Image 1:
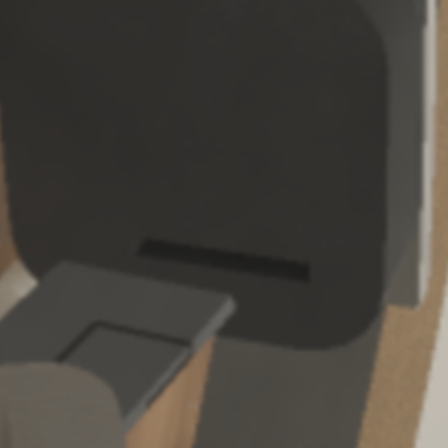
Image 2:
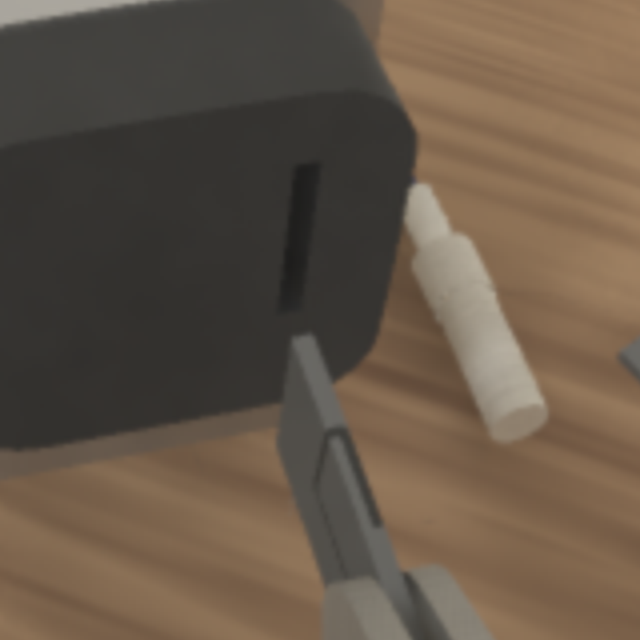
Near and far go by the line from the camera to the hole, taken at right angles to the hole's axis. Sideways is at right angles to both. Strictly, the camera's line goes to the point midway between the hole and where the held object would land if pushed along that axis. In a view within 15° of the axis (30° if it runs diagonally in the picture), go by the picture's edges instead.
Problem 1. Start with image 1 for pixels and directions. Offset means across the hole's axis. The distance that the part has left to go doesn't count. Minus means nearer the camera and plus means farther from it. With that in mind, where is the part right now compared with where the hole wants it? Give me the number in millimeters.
-3 mm

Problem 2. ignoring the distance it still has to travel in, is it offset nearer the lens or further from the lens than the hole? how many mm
nearer the lens, 3 mm

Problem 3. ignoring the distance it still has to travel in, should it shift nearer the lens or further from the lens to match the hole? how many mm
further from the lens, 3 mm

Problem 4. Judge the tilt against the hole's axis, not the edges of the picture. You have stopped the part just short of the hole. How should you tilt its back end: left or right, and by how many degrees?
Right, 4°

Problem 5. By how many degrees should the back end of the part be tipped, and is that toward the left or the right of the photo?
4°, toward the right.

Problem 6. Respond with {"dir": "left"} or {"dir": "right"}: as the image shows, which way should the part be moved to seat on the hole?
{"dir": "right"}

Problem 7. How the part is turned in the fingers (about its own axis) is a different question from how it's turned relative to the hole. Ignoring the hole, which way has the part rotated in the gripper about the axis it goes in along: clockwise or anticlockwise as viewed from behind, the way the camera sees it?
anticlockwise

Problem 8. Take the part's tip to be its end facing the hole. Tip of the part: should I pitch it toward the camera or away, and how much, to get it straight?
Away, 7°

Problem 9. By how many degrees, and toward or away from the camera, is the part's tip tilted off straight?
7 degrees, toward the camera.

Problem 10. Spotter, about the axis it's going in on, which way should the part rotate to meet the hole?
Clockwise
